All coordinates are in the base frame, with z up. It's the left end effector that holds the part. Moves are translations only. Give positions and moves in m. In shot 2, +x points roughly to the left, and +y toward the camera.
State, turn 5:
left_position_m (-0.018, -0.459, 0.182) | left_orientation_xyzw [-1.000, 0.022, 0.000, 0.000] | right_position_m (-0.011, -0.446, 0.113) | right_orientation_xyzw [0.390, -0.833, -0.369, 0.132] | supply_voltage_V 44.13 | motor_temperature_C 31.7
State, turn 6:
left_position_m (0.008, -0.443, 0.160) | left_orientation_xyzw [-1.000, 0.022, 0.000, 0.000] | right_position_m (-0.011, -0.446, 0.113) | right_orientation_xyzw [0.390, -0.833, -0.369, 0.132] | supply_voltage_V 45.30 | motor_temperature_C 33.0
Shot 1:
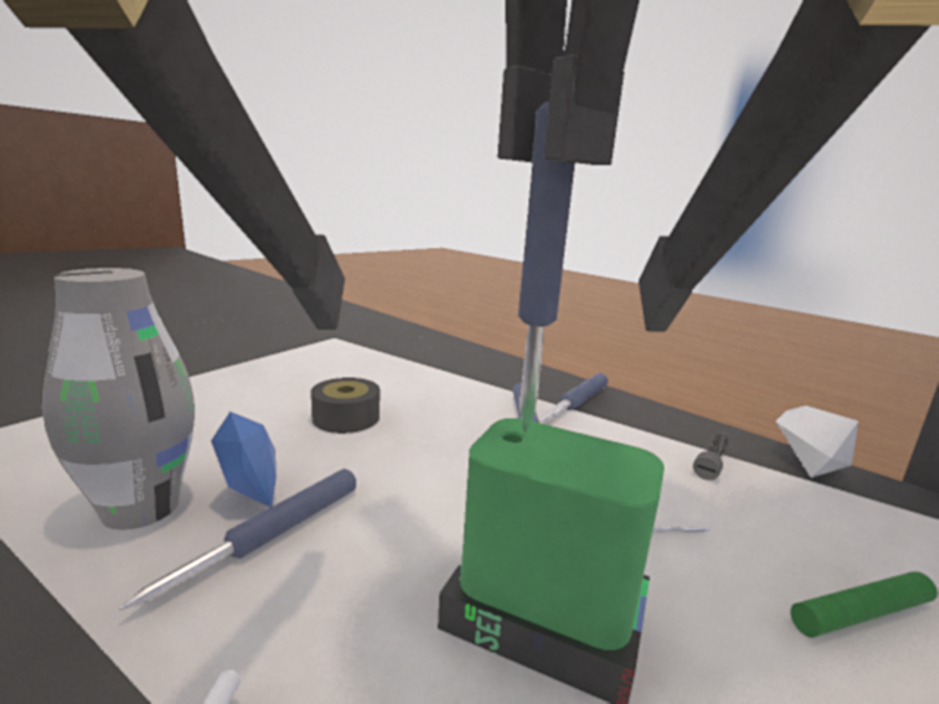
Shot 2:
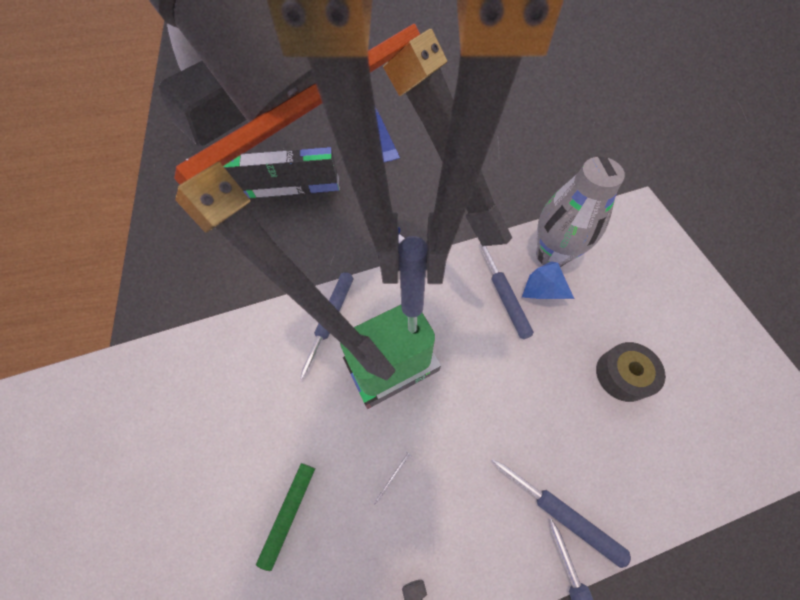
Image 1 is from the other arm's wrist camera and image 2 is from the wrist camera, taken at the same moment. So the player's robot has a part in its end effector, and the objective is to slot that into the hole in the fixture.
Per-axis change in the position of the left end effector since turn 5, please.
(0.026, 0.016, -0.022)
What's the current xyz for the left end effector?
(0.008, -0.443, 0.160)
